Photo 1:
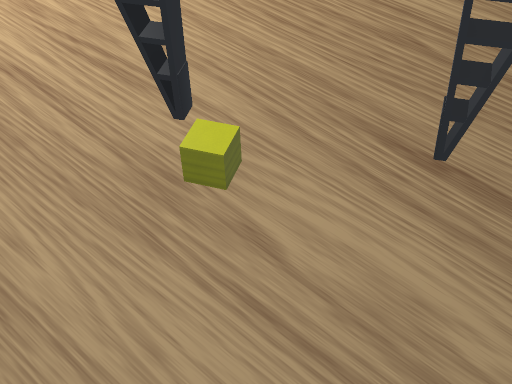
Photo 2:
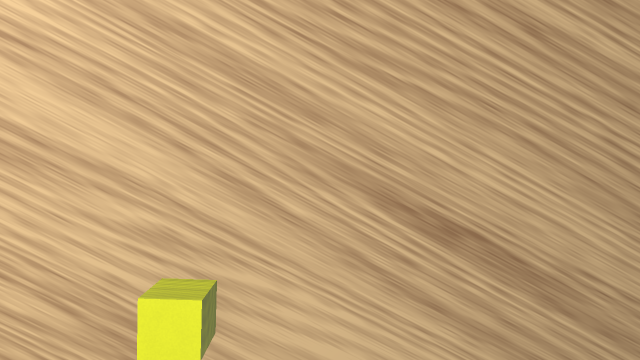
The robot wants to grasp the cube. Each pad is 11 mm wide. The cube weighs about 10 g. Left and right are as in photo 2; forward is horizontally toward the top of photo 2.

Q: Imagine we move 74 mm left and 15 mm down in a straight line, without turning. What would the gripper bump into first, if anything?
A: Nothing
